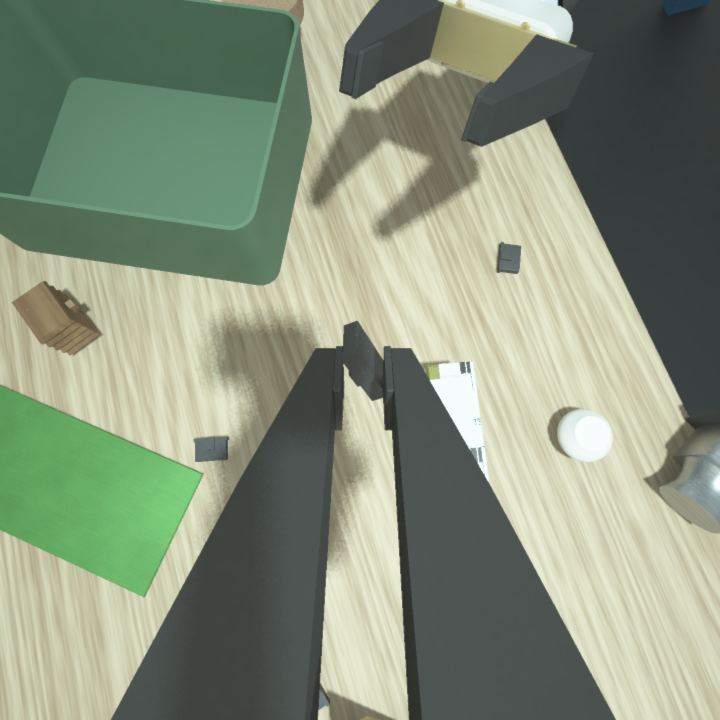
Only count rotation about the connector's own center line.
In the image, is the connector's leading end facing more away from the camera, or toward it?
Away
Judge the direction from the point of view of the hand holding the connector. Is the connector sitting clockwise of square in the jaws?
No
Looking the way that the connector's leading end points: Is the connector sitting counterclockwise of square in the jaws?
Yes
